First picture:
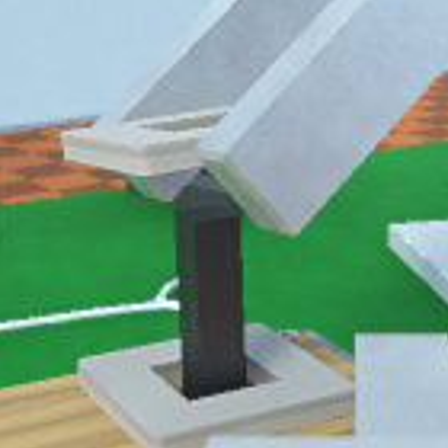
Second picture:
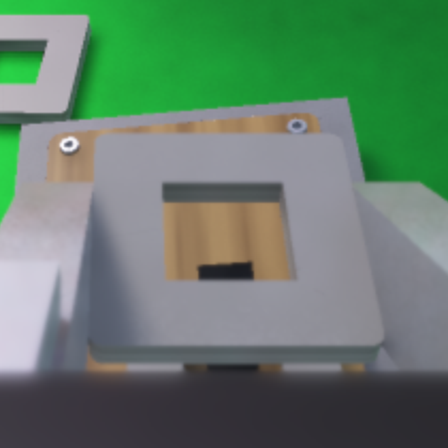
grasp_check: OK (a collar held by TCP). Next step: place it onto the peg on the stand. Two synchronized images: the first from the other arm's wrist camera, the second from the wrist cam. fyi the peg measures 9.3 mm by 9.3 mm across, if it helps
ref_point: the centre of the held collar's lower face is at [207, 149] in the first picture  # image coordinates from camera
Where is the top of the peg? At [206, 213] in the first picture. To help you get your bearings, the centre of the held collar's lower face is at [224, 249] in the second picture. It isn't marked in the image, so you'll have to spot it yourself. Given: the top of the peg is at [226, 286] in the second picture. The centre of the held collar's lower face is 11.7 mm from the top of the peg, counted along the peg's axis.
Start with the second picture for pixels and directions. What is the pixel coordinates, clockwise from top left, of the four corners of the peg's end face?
[197, 265], [252, 261], [257, 308], [200, 312]
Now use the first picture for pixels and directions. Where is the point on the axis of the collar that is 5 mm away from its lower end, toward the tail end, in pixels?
[204, 122]
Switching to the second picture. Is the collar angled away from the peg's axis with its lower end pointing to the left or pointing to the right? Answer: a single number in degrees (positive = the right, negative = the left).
-6.8
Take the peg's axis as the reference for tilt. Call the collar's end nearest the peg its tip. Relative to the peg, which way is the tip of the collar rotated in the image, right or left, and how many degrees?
Left, 6.8 degrees
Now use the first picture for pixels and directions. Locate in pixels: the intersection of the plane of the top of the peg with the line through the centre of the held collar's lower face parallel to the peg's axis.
[210, 212]
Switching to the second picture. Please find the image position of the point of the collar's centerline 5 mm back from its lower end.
[226, 229]
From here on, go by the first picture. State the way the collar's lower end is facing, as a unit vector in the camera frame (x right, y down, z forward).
[0.10, 0.96, 0.27]
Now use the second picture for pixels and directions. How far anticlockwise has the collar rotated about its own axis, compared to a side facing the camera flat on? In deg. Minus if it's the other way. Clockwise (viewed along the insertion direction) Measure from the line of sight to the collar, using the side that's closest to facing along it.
9.5
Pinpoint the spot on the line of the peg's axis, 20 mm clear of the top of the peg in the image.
[221, 214]
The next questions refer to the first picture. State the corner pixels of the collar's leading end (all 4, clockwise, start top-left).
[62, 159], [258, 127], [364, 139], [142, 178]
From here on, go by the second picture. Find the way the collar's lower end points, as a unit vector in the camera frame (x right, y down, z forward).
[0.00, 0.68, 0.73]
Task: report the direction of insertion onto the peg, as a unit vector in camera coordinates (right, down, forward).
[0.12, 0.64, 0.76]
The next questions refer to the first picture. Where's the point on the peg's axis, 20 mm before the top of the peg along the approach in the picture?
[202, 104]
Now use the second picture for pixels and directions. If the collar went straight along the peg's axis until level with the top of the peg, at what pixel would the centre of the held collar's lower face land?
[227, 290]
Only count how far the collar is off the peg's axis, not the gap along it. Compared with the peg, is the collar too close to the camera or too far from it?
Too close
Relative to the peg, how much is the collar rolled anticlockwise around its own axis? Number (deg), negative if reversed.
0.0
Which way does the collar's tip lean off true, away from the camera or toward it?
Toward
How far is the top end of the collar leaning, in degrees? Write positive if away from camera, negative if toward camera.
+2.6°
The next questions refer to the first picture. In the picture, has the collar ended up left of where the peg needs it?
No
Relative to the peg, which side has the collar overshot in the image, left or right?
Right
